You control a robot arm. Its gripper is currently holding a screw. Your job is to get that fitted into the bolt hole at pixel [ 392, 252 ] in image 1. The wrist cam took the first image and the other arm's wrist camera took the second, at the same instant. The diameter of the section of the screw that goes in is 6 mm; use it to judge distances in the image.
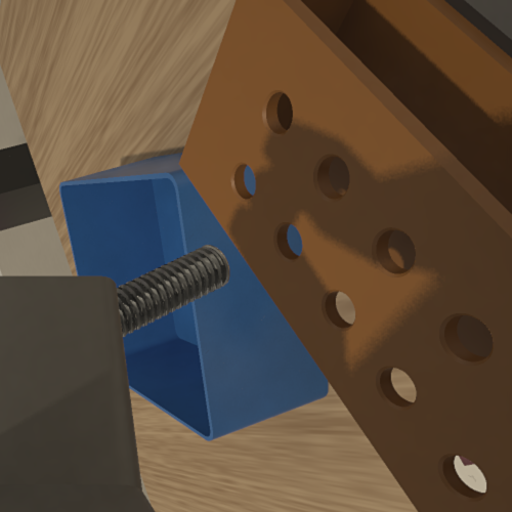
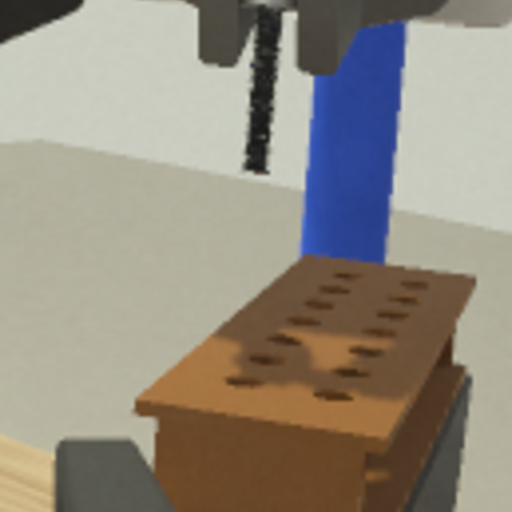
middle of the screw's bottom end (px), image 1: (214, 265)
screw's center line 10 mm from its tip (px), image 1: (152, 296)
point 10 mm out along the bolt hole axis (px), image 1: (337, 271)
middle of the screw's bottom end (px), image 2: (255, 173)
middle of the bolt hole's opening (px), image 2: (286, 339)
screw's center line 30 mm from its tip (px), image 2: (269, 17)
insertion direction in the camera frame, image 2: [-0.04, 0.97, 0.25]
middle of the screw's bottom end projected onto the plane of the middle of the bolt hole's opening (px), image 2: (242, 336)
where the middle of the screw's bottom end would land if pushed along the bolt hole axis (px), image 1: (415, 201)
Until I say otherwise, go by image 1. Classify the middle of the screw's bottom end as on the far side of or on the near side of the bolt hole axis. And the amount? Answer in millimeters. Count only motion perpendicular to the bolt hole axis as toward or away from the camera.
near side, 6.1 mm
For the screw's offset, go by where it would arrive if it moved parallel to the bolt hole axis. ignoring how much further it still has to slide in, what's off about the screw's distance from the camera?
it's too close
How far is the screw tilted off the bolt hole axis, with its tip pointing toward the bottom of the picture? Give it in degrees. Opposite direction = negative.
-8
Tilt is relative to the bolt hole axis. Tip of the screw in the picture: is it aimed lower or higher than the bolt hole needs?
higher
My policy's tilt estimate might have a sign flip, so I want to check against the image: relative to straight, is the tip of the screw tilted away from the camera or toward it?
The tip is tilted away from the camera.
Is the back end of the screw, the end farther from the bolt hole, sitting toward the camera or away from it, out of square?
Toward the camera
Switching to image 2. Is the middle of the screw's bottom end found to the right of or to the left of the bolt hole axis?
left
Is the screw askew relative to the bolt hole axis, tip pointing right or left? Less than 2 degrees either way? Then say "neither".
neither
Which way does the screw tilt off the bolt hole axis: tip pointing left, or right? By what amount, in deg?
left, 1 degree
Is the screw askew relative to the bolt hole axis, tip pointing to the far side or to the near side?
near side
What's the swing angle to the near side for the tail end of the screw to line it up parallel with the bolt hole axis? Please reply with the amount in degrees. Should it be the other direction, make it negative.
9
